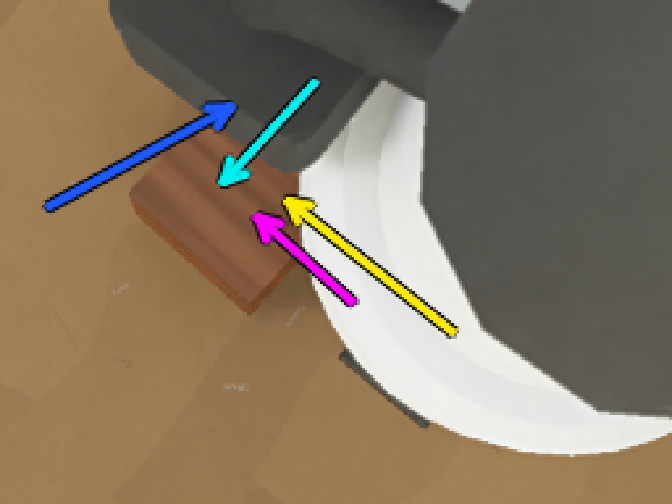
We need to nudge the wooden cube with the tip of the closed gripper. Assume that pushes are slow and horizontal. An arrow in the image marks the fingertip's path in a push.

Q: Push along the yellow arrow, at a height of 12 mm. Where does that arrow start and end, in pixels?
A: From (452, 331) to (288, 200)

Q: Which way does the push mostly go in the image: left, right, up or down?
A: left

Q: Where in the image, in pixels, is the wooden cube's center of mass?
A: (244, 198)

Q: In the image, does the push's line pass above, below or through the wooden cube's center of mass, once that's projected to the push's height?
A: Above it

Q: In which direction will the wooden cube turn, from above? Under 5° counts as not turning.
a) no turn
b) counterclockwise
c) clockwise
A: b
